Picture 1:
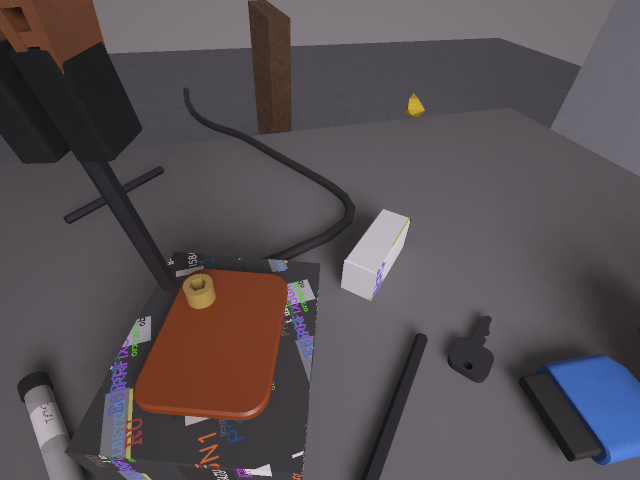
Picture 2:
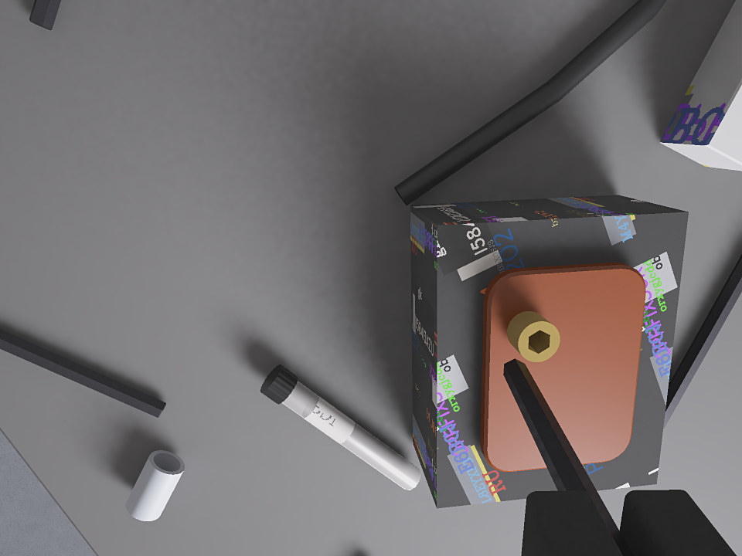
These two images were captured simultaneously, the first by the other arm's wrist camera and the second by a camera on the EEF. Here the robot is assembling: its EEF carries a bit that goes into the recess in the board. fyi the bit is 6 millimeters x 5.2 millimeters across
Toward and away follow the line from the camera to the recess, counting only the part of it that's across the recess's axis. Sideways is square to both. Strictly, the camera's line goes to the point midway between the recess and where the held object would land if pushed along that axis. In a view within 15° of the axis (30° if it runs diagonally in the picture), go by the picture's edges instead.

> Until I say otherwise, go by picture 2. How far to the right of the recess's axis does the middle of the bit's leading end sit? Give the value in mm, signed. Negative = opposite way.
-9.2
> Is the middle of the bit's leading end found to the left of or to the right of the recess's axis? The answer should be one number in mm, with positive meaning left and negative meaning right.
9.2
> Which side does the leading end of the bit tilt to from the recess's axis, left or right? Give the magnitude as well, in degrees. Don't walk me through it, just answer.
Right, 7°
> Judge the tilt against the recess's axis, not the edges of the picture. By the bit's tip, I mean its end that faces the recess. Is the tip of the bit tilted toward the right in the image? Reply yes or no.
yes
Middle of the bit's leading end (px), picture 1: (170, 286)
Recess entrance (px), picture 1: (197, 284)
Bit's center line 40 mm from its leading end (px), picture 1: (117, 200)
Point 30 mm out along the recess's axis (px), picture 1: (180, 224)
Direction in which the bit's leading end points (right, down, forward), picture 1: [0.08, 0.72, 0.69]
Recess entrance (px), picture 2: (539, 341)
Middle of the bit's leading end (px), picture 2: (513, 368)
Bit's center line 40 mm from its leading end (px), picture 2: (565, 468)
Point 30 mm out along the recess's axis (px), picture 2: (597, 395)
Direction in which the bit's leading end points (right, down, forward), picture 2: [-0.01, -0.31, 0.95]
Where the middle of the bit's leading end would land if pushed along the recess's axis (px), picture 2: (508, 362)
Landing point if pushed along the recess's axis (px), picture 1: (172, 292)
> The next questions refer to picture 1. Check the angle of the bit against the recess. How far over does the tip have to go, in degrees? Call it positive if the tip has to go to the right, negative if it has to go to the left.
-7°
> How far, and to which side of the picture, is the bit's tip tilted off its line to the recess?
7° to the right
